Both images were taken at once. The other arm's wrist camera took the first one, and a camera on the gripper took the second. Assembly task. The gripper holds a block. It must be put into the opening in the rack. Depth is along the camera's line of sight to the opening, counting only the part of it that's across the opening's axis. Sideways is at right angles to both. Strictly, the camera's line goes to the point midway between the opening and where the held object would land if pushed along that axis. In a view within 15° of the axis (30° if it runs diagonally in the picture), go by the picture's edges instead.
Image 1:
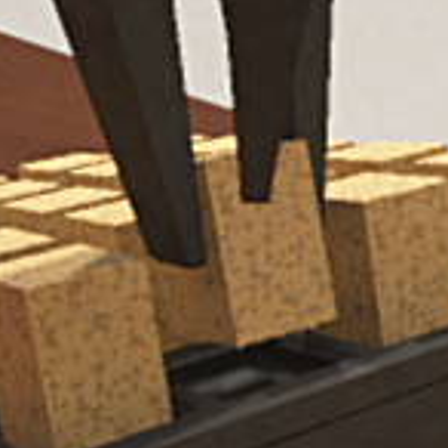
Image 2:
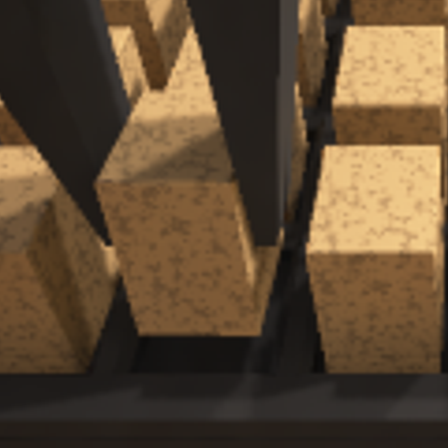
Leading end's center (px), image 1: [251, 328]
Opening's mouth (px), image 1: [244, 360]
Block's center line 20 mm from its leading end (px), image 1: [232, 222]
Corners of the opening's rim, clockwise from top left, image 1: [147, 365], [258, 330], [347, 355], [227, 396]
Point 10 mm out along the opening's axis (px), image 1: [236, 308]
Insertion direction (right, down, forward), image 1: [0.14, 0.97, 0.18]
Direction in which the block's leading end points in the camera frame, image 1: [0.17, 0.98, 0.09]
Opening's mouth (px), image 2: [214, 299]
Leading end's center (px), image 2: [215, 284]
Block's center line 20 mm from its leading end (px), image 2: [197, 196]
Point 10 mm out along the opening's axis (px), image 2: [203, 262]
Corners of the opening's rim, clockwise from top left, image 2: [166, 241], [292, 240], [268, 365], [126, 366]
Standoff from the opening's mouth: 6 mm
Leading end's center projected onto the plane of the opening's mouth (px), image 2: [222, 305]
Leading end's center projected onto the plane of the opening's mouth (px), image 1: [256, 359]

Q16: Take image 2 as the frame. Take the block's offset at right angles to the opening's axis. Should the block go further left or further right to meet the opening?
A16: left

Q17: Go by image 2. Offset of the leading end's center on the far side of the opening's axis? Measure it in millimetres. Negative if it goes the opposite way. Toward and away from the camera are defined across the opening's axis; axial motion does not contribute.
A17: -2

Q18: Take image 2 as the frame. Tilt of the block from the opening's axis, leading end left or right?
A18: Left

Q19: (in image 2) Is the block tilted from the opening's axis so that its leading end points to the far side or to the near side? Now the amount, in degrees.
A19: 4 degrees to the near side

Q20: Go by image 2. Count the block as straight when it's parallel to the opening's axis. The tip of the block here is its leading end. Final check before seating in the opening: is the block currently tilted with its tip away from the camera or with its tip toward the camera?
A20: It is tilted with its tip 4° toward the camera.

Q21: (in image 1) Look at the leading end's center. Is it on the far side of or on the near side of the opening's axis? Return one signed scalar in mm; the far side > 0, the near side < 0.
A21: 0
